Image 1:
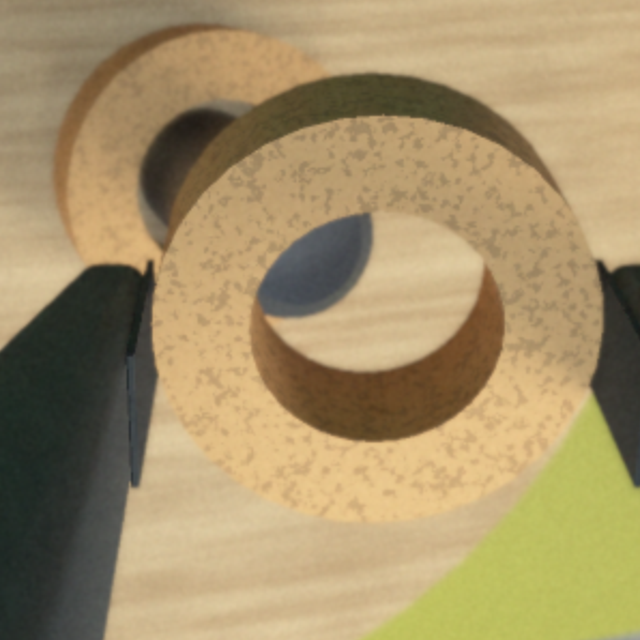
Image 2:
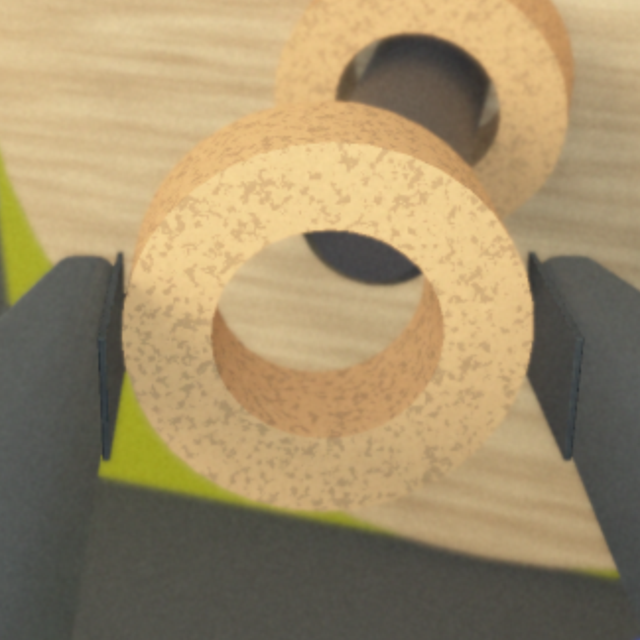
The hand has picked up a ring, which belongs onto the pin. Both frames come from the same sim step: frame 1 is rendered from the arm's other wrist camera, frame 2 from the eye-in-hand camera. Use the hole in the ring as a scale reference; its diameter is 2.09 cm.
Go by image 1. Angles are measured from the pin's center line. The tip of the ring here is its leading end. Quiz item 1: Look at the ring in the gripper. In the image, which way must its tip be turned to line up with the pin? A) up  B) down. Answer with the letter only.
B
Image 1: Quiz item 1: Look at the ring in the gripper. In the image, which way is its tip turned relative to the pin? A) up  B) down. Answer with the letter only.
A
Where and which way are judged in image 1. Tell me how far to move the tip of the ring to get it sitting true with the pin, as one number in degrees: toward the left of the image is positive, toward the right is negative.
17°
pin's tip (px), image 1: (303, 244)
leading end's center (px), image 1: (367, 267)
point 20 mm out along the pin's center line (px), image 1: (377, 298)
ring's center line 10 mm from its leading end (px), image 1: (374, 316)
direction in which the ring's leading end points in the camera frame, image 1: [0.00, -0.34, 0.94]
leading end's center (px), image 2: (318, 277)
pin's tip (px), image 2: (367, 232)
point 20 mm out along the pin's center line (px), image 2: (323, 343)
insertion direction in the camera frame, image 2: [0.29, -0.47, 0.83]
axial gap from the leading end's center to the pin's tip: 10 mm
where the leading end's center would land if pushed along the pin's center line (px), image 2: (340, 227)
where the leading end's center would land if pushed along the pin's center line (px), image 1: (331, 243)
